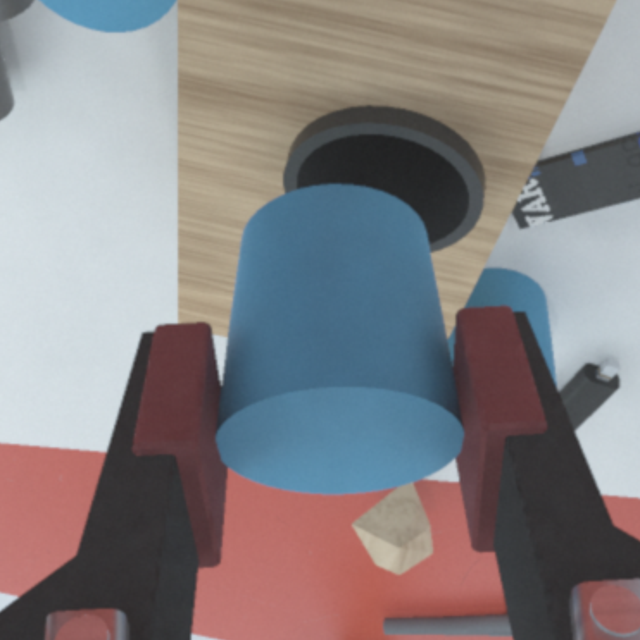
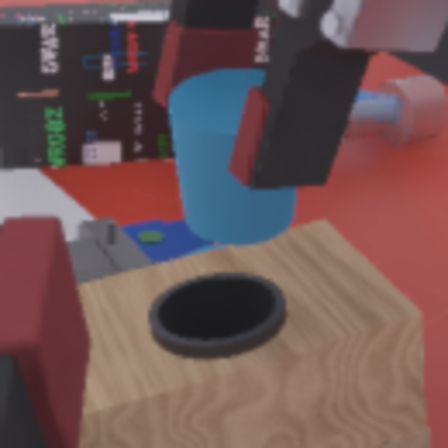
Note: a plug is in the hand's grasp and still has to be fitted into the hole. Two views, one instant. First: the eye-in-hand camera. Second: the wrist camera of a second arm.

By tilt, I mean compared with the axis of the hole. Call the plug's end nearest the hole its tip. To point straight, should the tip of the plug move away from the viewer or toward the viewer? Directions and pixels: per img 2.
toward
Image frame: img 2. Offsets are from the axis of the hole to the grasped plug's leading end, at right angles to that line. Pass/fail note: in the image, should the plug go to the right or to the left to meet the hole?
To the left
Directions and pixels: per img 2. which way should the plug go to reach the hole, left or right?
left
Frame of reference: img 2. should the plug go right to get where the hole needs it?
no
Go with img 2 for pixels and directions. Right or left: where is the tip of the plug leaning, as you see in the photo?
left
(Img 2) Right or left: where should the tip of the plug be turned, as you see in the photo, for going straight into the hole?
right
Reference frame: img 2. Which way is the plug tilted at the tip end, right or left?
Left
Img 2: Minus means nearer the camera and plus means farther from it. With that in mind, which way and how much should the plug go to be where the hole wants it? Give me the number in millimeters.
-9 mm
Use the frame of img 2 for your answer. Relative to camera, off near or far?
Far
